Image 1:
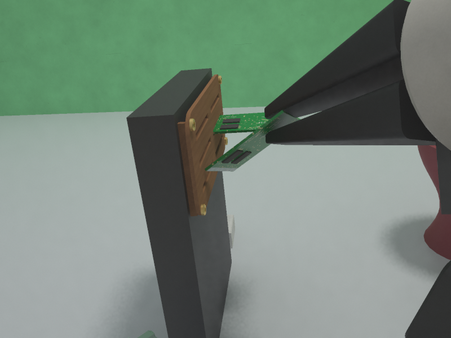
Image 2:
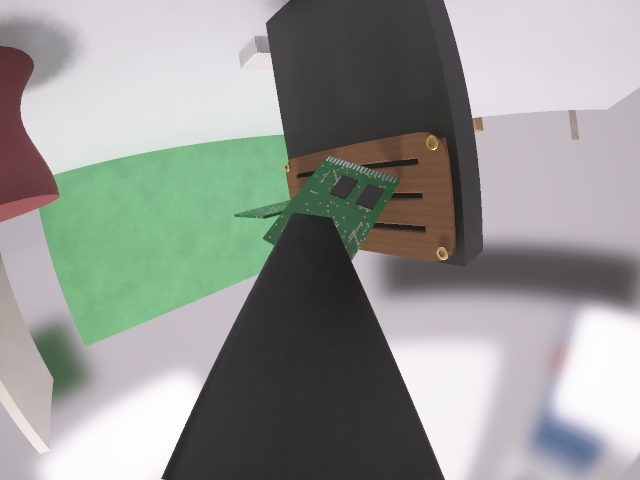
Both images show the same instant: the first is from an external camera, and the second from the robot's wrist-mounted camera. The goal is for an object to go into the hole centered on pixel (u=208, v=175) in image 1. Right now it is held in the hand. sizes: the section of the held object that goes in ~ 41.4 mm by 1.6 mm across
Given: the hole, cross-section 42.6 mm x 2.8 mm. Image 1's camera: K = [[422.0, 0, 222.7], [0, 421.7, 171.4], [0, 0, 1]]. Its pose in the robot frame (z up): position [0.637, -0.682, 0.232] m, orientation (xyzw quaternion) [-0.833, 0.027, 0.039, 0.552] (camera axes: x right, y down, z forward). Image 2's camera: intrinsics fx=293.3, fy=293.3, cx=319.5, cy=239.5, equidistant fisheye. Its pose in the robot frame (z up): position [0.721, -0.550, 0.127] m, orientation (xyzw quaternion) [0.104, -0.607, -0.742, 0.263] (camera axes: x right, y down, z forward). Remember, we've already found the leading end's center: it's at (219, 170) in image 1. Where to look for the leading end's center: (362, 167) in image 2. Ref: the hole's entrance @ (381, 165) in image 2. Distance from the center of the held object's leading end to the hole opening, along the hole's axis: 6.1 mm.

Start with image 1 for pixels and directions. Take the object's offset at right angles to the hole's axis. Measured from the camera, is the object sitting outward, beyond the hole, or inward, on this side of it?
Outward

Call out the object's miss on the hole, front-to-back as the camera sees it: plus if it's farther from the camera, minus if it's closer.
+7.0 mm

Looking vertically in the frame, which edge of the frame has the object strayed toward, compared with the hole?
The top edge

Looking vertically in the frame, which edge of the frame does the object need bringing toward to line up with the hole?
The bottom edge

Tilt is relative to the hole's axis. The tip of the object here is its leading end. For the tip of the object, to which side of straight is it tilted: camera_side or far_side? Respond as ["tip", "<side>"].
["tip", "far_side"]

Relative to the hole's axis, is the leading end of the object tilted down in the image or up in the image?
down

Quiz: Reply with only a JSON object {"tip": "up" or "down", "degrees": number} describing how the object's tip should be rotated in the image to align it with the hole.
{"tip": "up", "degrees": 32}

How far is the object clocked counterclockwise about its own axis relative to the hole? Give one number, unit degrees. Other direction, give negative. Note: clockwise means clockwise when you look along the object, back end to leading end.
-29

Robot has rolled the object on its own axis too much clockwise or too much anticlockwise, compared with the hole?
clockwise
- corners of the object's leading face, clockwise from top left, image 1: (204, 169), (231, 169), (233, 171), (205, 171)
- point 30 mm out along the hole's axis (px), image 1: (257, 173)
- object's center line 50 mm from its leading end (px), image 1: (283, 123)
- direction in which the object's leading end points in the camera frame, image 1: [-0.76, 0.56, 0.34]
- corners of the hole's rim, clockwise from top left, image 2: (351, 166), (417, 158), (417, 164), (352, 171)
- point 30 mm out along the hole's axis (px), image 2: (337, 172)
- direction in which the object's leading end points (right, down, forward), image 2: [0.54, -0.77, 0.33]
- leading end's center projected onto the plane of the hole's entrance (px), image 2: (370, 165)
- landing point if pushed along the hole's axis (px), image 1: (210, 170)

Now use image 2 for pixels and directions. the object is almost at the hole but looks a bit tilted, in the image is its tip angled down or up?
its tip is angled up.
